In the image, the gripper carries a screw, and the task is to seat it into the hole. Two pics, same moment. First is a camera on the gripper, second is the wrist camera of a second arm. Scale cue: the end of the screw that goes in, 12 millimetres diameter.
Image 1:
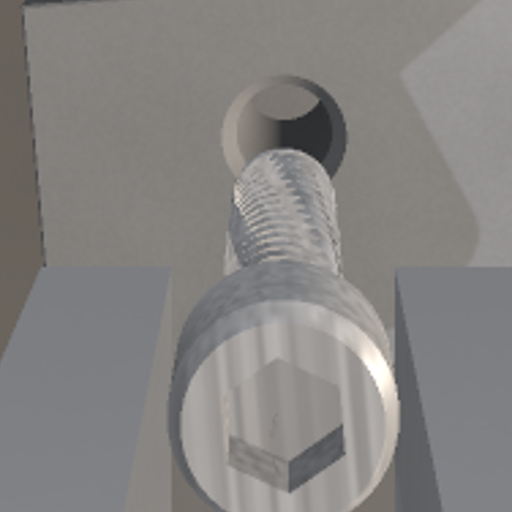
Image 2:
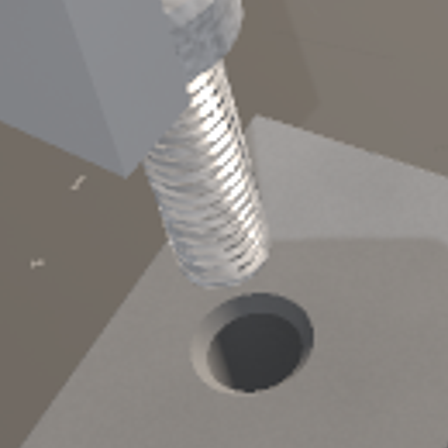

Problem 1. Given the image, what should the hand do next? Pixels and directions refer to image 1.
It's lined up and straight, so push it straight in.
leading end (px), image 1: (283, 196)
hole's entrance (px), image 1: (284, 137)
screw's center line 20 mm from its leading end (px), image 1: (283, 282)
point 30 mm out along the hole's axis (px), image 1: (284, 243)
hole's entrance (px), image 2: (251, 343)
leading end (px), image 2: (224, 252)
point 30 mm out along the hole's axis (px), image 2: (201, 178)
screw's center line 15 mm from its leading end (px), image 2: (197, 163)
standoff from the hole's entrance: 17.8 mm
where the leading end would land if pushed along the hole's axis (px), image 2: (252, 345)
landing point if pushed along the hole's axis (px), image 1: (283, 139)
